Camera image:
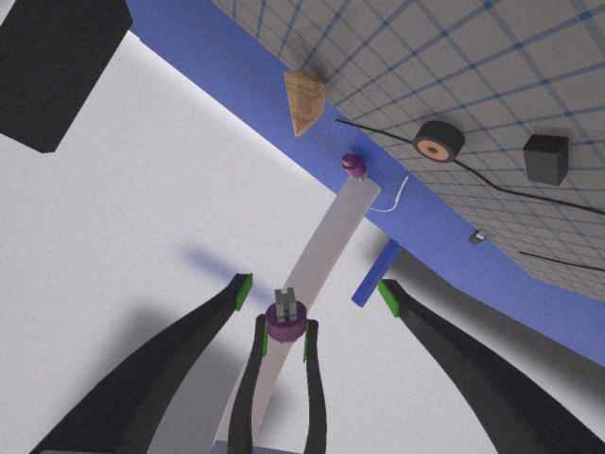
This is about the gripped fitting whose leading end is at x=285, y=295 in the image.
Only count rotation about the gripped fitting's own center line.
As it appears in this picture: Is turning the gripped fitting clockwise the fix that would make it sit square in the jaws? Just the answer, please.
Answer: Yes
